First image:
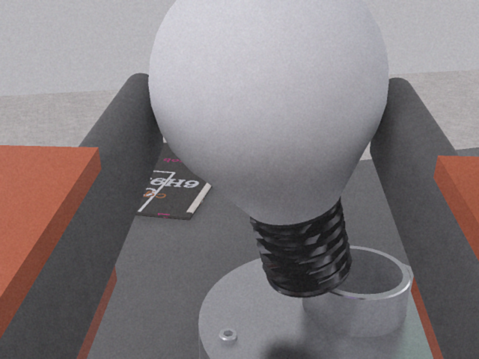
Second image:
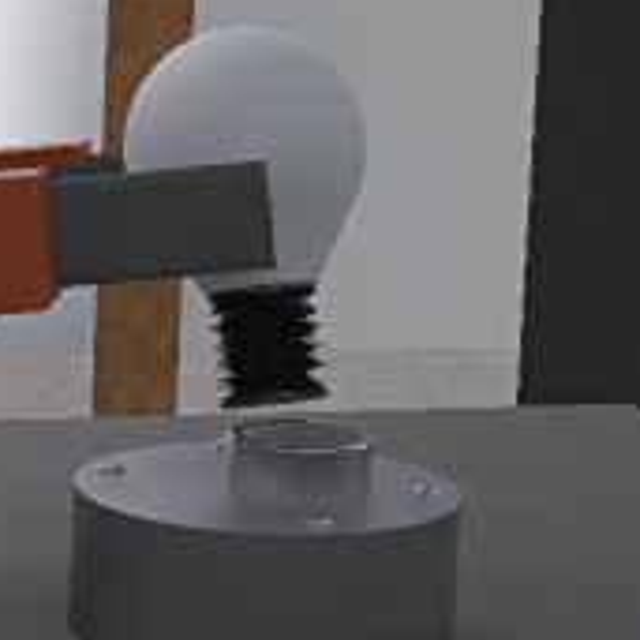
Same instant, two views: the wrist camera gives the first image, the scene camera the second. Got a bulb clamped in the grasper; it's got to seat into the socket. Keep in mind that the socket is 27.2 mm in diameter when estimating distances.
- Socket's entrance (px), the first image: (356, 269)
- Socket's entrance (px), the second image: (301, 434)
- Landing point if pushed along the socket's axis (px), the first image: (307, 279)
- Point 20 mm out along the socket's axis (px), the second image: (306, 344)

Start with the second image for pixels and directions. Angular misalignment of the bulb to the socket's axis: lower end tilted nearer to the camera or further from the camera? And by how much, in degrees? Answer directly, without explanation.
Nearer, 14°

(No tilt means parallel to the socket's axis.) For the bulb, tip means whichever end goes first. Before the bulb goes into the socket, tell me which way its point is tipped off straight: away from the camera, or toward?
Toward

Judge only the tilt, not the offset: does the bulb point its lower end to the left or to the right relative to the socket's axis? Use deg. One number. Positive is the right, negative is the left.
9
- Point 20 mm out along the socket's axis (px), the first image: (362, 209)
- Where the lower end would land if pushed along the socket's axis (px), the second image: (273, 418)
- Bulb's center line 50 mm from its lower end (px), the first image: (274, 115)

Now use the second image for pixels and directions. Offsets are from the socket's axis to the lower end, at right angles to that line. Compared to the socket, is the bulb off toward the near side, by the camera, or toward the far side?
Toward the far side, 16 mm.

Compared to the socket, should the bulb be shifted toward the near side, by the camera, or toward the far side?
Toward the near side, 16 mm.
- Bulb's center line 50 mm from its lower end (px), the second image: (249, 186)
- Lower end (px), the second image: (274, 403)
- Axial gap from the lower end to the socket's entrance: 3 mm
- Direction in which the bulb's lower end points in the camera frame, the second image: [0.12, 0.99, -0.13]
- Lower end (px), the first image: (308, 269)

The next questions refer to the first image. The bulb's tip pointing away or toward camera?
away

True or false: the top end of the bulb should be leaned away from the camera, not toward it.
True

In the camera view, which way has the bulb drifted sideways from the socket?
To the left

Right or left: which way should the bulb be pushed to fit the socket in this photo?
It should be pushed to the right.

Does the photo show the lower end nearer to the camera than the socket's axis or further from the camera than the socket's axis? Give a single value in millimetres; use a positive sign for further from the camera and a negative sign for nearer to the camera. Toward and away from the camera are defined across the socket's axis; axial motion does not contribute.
-9
